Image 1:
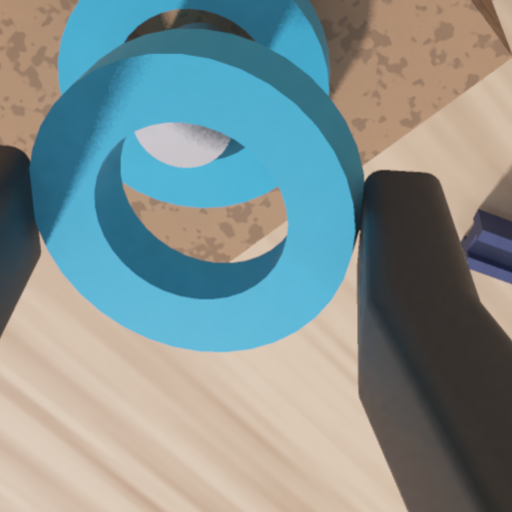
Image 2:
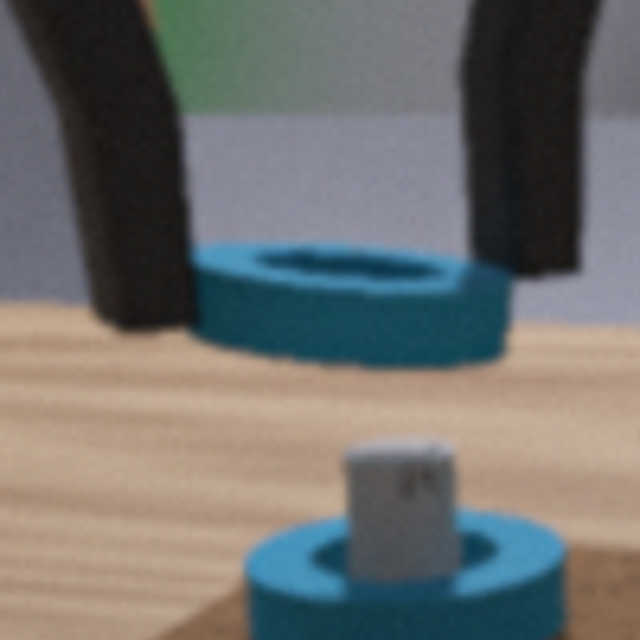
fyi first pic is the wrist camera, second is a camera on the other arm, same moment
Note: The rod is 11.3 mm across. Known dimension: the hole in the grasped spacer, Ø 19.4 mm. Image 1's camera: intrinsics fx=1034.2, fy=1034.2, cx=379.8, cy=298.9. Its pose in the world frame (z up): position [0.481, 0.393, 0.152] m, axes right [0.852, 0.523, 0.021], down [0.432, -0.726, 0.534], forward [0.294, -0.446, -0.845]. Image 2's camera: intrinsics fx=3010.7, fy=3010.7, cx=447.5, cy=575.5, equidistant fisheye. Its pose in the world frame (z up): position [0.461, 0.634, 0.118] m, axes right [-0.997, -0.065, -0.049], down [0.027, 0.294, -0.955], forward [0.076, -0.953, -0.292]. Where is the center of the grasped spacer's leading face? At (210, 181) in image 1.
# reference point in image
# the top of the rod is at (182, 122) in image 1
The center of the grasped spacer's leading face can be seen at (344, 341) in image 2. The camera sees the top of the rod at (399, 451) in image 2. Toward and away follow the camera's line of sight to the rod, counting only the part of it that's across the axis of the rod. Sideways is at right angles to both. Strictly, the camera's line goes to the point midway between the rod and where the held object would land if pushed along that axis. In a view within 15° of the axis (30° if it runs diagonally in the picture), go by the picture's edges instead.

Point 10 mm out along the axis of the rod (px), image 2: (393, 354)
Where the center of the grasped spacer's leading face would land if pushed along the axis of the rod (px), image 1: (223, 137)
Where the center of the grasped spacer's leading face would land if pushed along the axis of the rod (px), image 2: (351, 455)
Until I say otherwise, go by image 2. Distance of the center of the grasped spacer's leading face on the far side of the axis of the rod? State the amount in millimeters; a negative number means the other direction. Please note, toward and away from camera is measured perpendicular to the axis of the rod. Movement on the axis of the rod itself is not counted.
-0.2
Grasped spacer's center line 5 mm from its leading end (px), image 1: (197, 203)
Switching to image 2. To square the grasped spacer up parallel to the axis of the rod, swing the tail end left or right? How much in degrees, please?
Left, 8°
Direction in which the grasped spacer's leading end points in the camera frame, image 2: [-0.08, 0.97, 0.23]
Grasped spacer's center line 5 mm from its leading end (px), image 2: (348, 291)
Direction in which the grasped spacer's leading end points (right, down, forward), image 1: [0.12, -0.53, 0.84]
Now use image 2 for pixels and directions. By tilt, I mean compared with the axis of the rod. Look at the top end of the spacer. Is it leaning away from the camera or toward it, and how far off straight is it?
Away from the camera, 3 degrees
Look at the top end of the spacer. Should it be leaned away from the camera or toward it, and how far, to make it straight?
Toward the camera, 3 degrees
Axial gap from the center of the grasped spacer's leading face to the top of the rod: 11.7 mm
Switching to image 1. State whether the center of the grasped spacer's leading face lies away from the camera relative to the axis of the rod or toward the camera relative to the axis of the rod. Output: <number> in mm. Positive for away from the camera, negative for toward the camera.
+0.1
